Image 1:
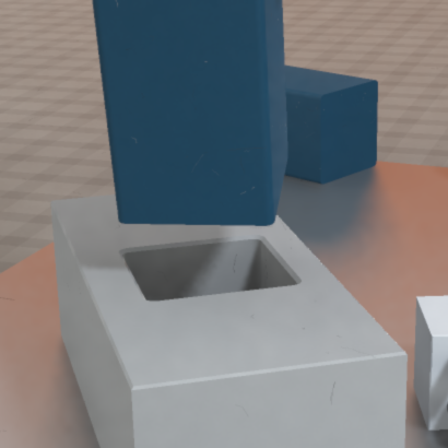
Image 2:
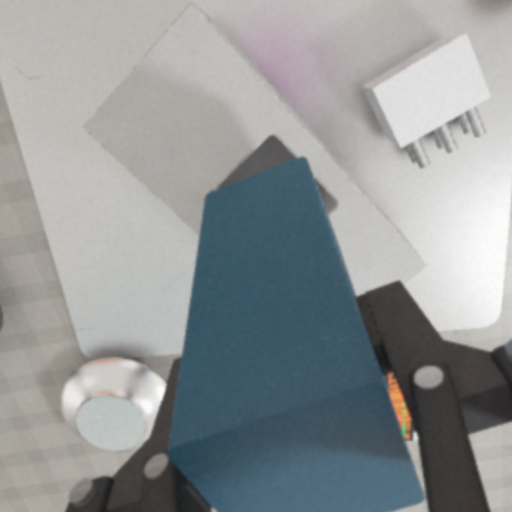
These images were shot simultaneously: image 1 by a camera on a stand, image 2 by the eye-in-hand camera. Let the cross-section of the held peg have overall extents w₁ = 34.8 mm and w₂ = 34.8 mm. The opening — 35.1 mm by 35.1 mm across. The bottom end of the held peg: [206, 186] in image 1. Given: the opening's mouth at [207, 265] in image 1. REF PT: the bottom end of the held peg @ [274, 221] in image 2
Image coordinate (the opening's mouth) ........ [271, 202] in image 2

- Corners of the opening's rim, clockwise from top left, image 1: [120, 249], [259, 235], [300, 283], [148, 300]
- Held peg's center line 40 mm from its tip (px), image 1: [193, 20]
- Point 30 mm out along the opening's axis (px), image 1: [202, 141]
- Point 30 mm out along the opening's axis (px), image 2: [269, 226]
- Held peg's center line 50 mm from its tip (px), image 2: [286, 316]
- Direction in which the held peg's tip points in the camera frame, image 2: [-0.09, -0.55, 0.83]
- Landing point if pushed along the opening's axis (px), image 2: [274, 205]
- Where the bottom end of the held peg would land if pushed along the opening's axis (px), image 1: [208, 268]
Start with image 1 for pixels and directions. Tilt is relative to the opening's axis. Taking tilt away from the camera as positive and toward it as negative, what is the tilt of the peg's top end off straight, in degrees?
-11°
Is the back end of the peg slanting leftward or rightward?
It slants leftward.
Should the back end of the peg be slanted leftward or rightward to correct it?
It should be slanted rightward.
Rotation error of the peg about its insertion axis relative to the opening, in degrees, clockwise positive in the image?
+22
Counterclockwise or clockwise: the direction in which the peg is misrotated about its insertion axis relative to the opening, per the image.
clockwise
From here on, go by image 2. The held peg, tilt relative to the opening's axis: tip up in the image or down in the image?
Up
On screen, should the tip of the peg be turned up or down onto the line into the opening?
down
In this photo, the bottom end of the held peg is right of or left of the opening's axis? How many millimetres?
Right, 1 mm
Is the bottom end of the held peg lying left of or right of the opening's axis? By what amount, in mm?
Right, 1 mm
